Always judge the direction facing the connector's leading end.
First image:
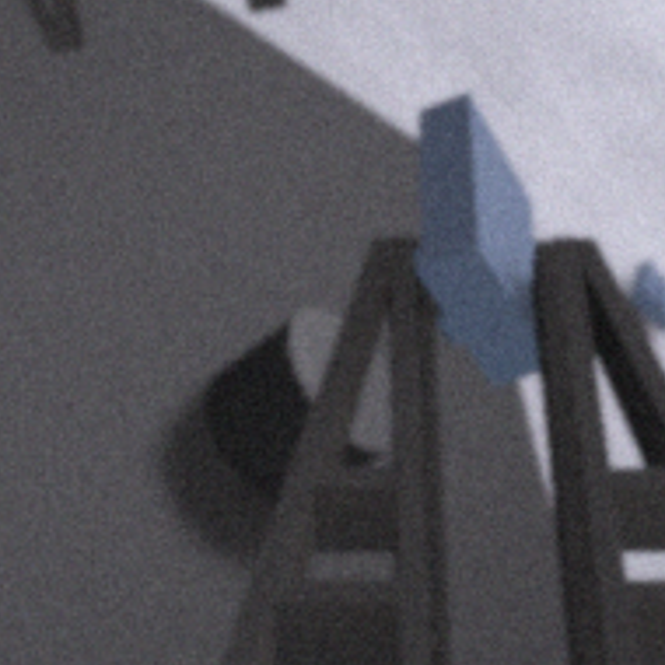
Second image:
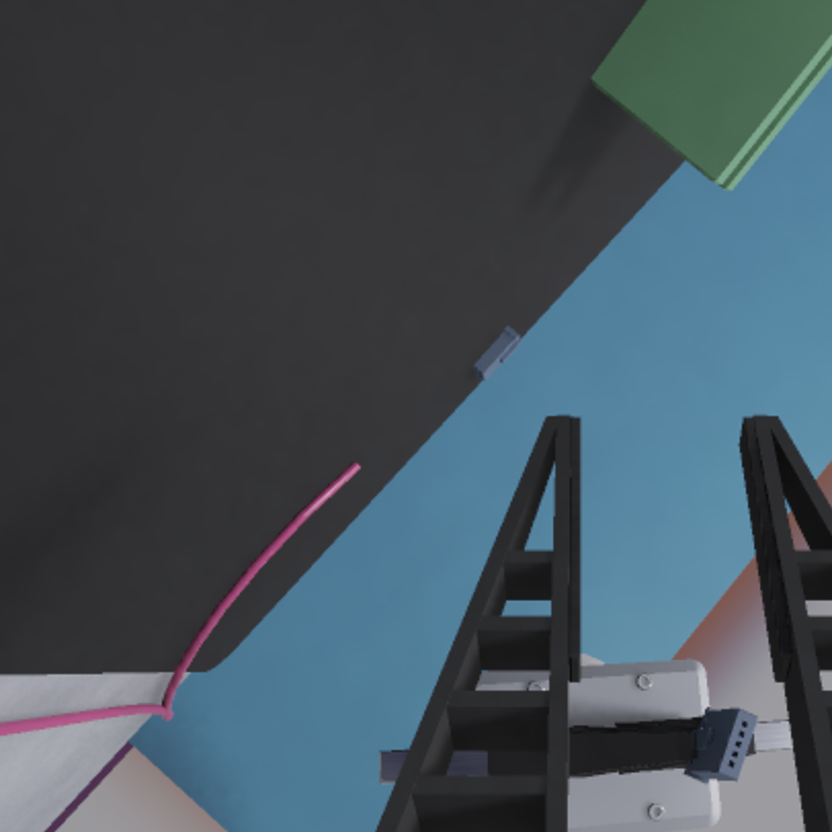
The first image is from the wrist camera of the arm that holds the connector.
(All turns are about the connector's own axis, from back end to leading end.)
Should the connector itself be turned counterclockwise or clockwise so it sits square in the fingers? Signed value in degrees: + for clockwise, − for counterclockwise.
-27
